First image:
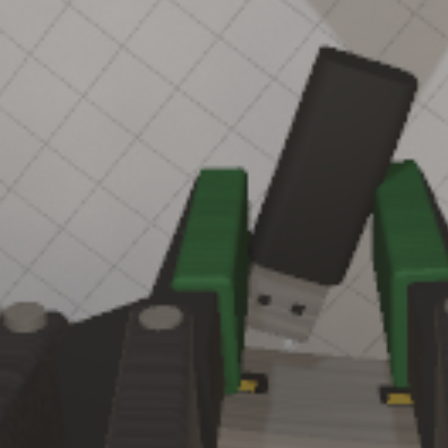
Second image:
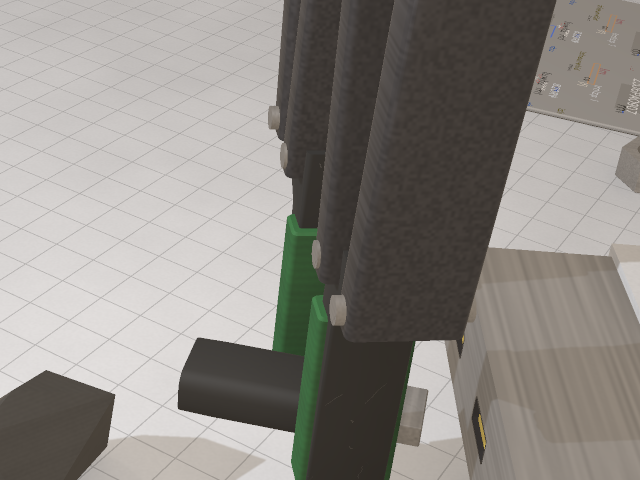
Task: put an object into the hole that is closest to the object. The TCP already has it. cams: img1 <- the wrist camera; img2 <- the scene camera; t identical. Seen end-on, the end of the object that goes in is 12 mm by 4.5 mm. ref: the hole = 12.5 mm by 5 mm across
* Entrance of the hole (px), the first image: (225, 379)
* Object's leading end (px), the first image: (269, 327)
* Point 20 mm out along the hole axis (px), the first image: (238, 271)
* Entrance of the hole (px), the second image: (478, 429)
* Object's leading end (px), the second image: (423, 417)
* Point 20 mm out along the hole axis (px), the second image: (369, 422)
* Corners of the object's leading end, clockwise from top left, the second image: (428, 388), (422, 429), (418, 447), (425, 407)
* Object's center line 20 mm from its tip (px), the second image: (318, 397)
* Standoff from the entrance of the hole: 9.1 mm
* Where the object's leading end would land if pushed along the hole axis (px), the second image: (472, 421)
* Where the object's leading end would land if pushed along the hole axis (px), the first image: (262, 374)
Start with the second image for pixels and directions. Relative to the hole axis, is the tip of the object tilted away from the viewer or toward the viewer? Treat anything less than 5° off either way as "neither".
Toward
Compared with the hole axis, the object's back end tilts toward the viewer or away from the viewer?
Away
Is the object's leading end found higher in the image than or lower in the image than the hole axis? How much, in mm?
1.5 mm higher
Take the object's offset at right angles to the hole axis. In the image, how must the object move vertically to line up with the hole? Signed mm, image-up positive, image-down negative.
-1.5 mm
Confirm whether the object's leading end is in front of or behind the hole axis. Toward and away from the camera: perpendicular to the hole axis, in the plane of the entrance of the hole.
Behind
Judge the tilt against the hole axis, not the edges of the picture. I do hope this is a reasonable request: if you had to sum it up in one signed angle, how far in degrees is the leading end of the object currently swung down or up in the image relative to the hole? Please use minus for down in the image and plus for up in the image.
-7°
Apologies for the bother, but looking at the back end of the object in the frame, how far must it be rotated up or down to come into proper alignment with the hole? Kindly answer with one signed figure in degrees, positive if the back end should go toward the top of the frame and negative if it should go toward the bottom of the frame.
-7°
